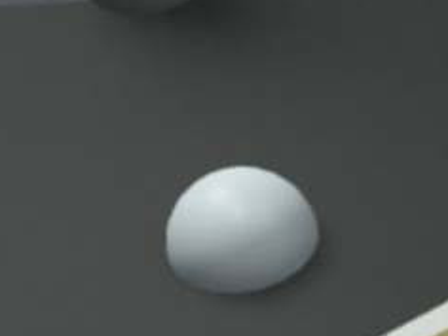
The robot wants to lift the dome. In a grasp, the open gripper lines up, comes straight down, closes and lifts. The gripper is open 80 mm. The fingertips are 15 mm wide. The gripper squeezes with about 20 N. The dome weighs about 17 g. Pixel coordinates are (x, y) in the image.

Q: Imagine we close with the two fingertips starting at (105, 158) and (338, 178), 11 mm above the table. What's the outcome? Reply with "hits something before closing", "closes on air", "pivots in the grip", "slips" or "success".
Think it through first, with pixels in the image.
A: Way in: clear.
The fingers overlap it by 7 mm from their tips.
They meet a corner or a slope.
That's too steep for friction to hold.
Answer: slips
